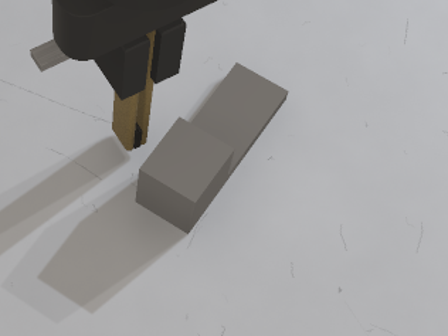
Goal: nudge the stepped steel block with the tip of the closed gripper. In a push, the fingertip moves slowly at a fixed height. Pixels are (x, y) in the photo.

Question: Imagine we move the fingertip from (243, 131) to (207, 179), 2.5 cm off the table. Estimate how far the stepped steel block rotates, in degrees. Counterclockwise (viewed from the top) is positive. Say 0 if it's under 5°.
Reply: -26
